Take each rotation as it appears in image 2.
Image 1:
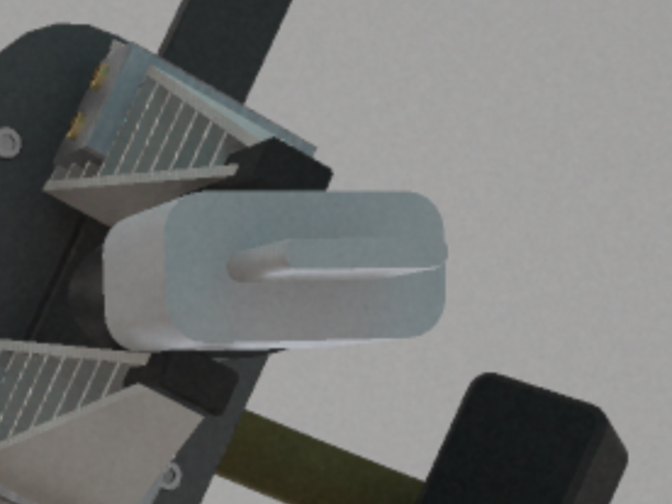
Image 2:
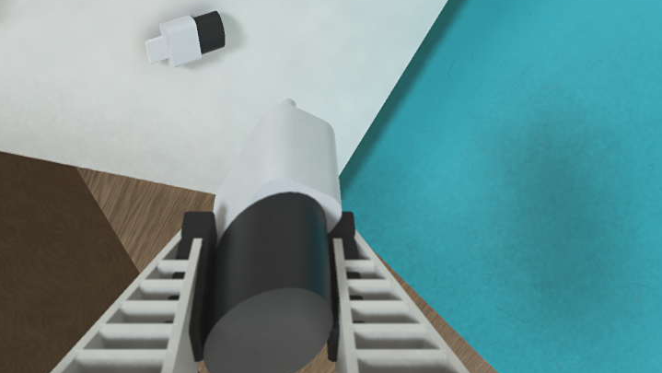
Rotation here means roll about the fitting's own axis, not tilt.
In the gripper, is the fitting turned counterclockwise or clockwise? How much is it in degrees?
clockwise, 28 deg
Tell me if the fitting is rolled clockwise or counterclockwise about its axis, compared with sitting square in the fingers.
clockwise
